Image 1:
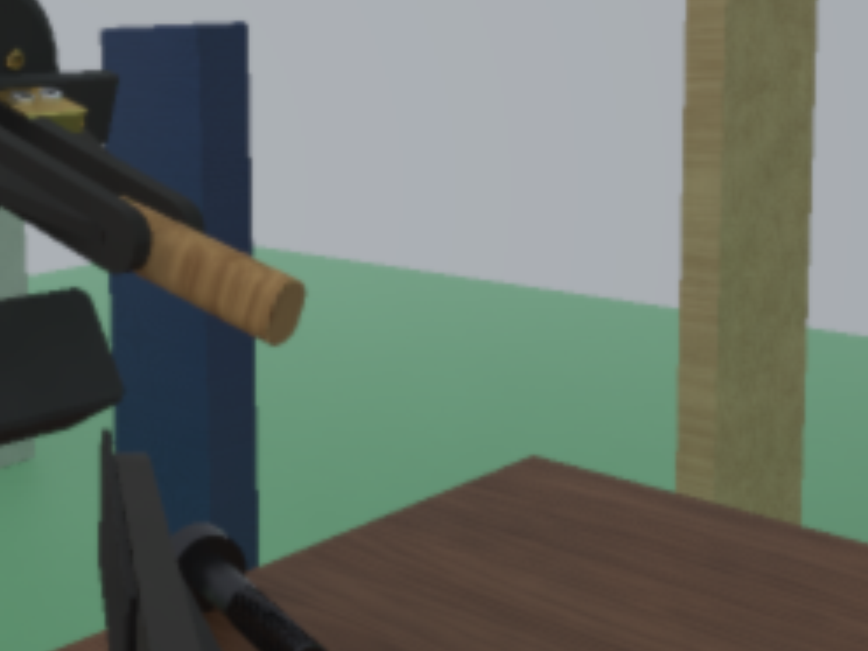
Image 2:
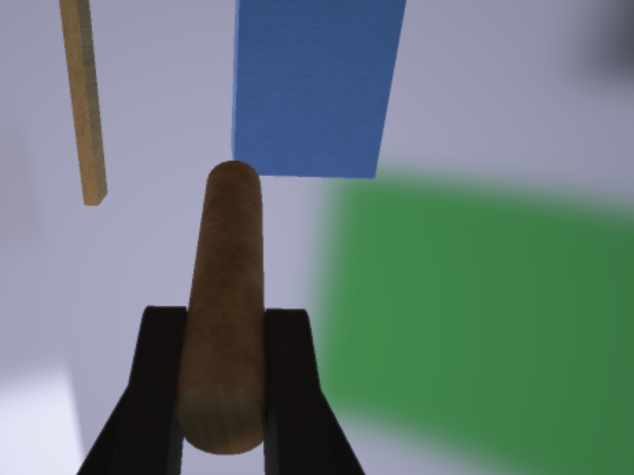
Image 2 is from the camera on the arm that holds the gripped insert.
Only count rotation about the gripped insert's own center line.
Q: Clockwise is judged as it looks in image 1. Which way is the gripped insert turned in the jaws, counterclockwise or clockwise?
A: Clockwise

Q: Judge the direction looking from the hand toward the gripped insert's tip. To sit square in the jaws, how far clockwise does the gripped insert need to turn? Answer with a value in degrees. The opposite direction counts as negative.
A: 8.1

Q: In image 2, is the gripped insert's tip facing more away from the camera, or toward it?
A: Away

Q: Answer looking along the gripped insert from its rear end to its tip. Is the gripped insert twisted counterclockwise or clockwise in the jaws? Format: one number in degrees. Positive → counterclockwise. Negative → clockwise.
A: 8.1
